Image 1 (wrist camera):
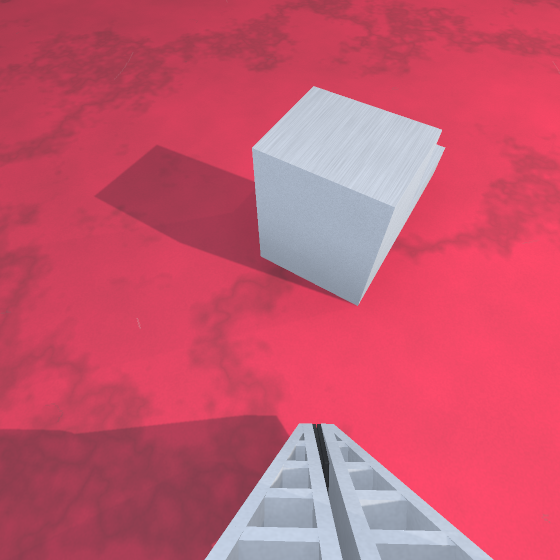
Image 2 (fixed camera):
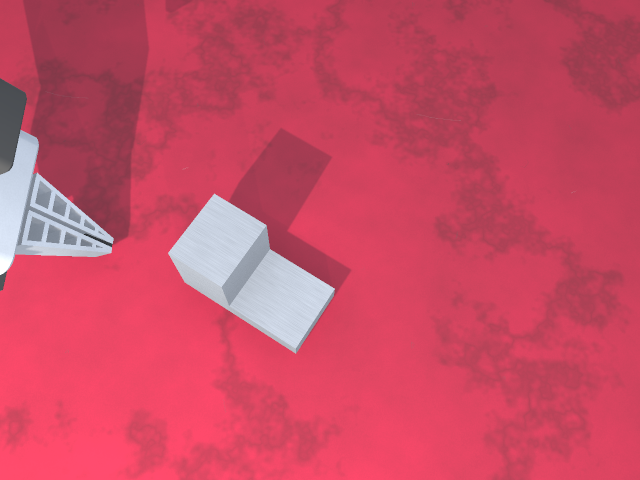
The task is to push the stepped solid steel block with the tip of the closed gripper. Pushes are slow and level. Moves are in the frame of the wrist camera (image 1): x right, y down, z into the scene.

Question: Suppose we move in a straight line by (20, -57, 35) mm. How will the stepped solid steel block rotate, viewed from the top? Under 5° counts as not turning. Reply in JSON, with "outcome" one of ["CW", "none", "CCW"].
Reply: {"outcome": "CCW"}

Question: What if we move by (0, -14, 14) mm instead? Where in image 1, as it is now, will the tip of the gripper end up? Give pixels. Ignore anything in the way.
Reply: (311, 387)

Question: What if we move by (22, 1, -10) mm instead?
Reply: (400, 472)
